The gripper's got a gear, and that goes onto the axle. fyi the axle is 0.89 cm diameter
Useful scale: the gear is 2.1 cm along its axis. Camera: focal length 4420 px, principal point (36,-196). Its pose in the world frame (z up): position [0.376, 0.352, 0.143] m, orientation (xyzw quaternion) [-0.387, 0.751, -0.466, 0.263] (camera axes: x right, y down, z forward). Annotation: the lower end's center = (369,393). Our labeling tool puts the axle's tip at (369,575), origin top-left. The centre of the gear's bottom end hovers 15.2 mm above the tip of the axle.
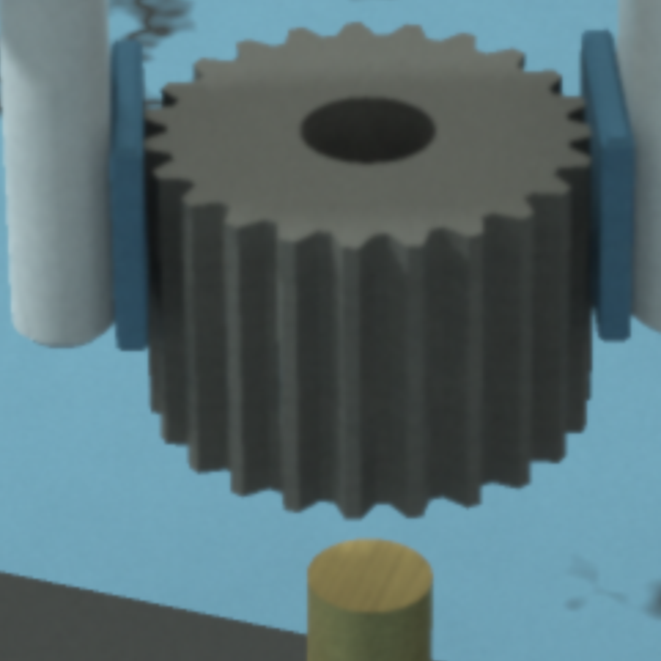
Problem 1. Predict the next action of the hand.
It's lined up and straight, so slide it straight on.
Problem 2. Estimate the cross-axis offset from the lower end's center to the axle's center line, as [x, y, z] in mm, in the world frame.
[0.0, 0.0, 0.0]
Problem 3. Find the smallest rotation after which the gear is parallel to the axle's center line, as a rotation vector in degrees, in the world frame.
[0, 0, 0]
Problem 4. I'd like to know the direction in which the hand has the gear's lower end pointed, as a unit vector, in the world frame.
[0.00, 0.00, -1.00]
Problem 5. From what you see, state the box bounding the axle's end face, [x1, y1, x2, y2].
[307, 538, 432, 612]
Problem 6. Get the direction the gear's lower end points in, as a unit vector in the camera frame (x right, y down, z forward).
[0.04, 0.90, 0.43]
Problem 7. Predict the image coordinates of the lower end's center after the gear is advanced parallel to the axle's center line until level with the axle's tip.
(369,575)
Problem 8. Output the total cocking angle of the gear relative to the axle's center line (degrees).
0
